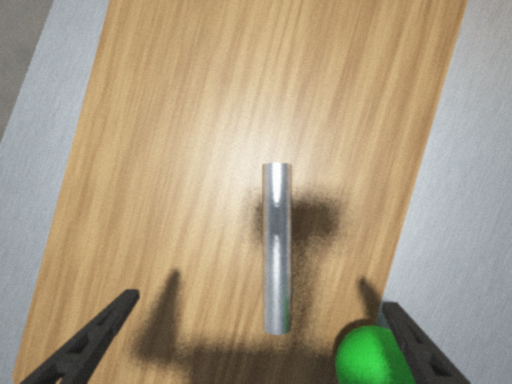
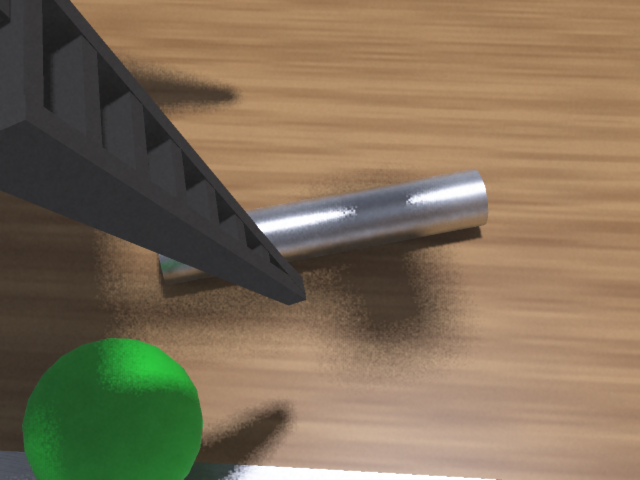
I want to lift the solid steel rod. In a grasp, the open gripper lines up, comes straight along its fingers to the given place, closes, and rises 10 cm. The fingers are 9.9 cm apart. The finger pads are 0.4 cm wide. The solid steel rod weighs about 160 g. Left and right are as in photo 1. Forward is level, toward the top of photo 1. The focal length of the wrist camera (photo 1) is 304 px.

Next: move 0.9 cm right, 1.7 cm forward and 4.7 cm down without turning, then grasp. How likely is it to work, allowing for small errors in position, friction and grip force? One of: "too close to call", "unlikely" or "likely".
too close to call

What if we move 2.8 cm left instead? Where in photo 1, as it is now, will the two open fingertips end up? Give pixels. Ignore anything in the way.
(73, 292) and (310, 303)

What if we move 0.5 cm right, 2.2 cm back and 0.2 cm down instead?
(153, 344) and (393, 358)

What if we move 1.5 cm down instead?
(153, 282) and (370, 292)

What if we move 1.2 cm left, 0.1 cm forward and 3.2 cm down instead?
(143, 270) and (334, 278)
